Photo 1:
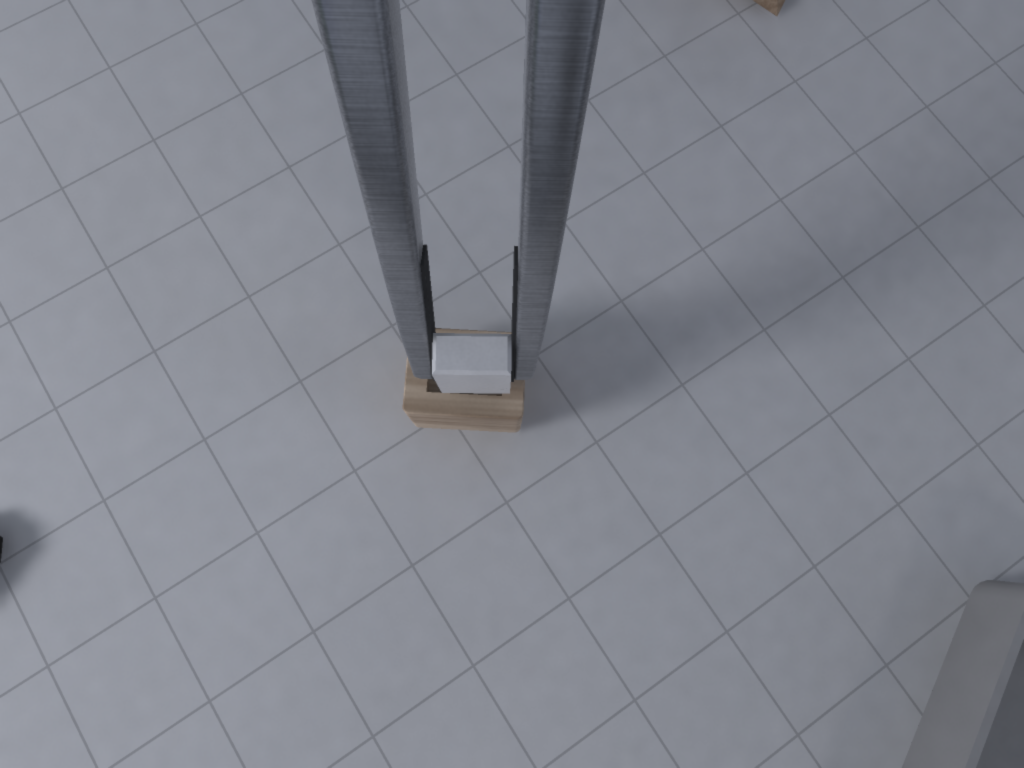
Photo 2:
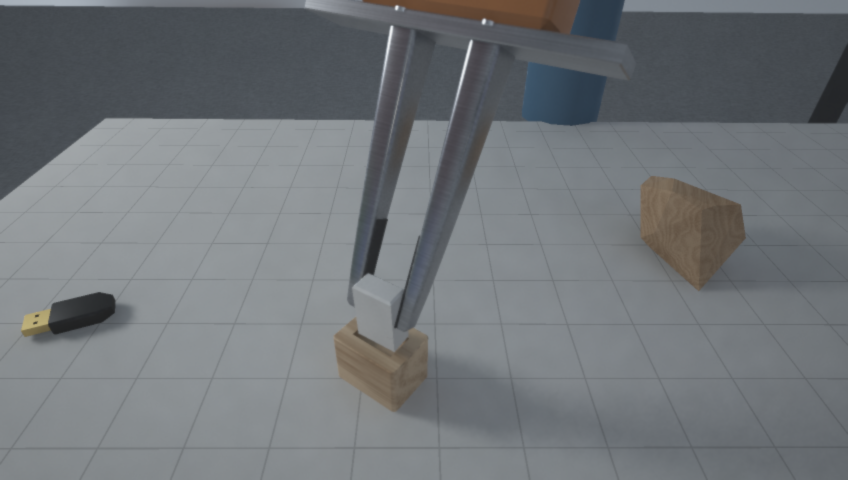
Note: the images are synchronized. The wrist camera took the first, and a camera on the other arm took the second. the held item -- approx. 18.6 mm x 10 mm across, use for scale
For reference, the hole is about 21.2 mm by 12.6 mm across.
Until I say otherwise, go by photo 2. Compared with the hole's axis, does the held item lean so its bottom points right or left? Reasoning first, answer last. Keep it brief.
Bottom at [383, 336]
20 mm back along its center line: [380, 302]
If it were straight, that would be at [381, 301]
The difference has a component of 1.5 px left
At about 2.55 px/mm, that's 1.5 / 2.55 = 0.6 mm
Its rear end leans asin(0.6 / 20) = 2° that way, so its bottom points right
Answer: Right
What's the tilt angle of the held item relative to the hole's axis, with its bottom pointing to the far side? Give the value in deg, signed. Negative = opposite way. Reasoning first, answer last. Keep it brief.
Bottom at [383, 336]
20 mm back along its center line: [380, 302]
If it were straight, that would be at [381, 301]
The difference has a component of 1.0 px to the near side
At about 1.75 px/mm, that's 1.0 / 1.75 = 0.6 mm
Its rear end leans asin(0.6 / 20) = 2° that way, so its bottom points to the far side
Answer: 2
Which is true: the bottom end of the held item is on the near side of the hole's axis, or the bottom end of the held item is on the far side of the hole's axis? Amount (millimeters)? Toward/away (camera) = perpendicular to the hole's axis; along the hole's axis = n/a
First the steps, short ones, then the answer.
Photo 2: bottom at [383, 336], hole at [380, 336]
Photo 1: bottom at [476, 375], hole at [465, 372]
Let g be the gap along the axis, d the offset away from photo 2's camera, and s the offset to the right in photo 2
s ≈ 1.2 mm
In photo 2 it looks 0.0 mm out along the axis: 0.68 g + 0.74 d = 0.0
In photo 1 it looks -1.6 mm out along the axis: 0.24 g + 0.86 d + 0.44 s = -1.6
Solving: g = 3.9 mm, d = -3.6 mm
Answer: Near side, 3.6 mm
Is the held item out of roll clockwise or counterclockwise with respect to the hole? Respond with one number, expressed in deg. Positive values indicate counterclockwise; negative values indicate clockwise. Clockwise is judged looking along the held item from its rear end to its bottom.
3
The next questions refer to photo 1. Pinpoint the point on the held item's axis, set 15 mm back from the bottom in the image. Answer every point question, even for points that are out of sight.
[474, 364]
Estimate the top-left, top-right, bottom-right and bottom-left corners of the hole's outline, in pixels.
[429, 348], [504, 352], [501, 396], [426, 391]
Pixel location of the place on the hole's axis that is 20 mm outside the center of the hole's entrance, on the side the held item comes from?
[461, 353]
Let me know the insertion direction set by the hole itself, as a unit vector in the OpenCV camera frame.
[-0.02, 0.22, 0.98]
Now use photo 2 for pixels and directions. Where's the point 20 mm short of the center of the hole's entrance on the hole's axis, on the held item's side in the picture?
[378, 302]
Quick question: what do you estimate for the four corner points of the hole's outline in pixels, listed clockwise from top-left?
[352, 334], [371, 317], [409, 338], [390, 357]
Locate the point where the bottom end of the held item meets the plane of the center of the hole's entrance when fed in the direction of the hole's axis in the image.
[383, 342]
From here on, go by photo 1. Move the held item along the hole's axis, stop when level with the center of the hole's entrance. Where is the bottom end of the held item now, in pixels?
[476, 379]
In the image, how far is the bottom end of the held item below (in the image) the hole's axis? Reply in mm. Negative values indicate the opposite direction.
2.0
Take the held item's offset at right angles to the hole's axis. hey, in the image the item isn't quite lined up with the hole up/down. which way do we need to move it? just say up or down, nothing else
up
